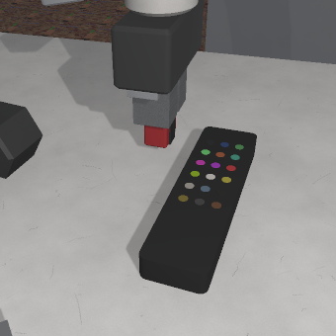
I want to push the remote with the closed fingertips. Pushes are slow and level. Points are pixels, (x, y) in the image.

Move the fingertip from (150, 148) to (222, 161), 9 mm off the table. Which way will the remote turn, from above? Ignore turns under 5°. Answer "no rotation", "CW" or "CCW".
CW
